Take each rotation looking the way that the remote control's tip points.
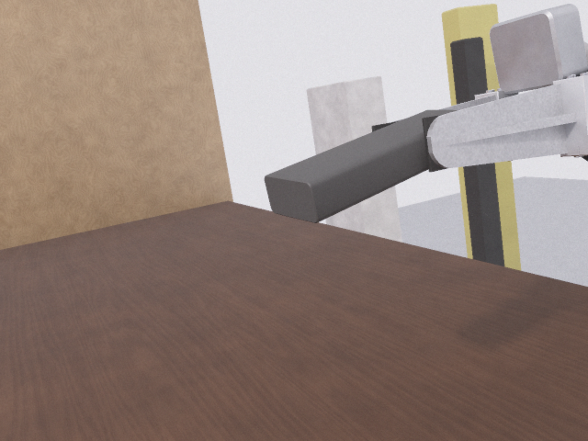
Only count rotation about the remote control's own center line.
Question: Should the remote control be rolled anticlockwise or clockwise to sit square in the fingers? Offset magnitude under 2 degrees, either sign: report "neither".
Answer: Clockwise
